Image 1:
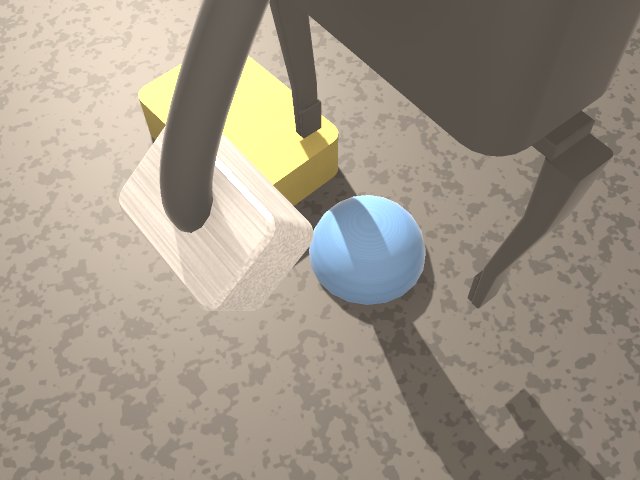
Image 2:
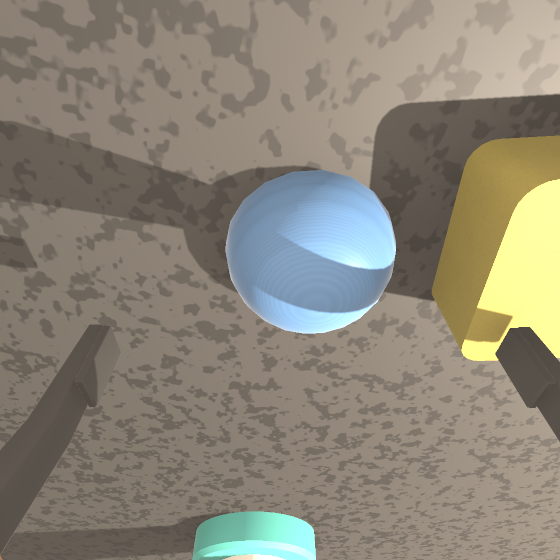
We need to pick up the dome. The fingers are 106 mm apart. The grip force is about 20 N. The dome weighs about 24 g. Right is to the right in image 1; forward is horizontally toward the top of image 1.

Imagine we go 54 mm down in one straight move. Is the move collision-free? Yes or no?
No
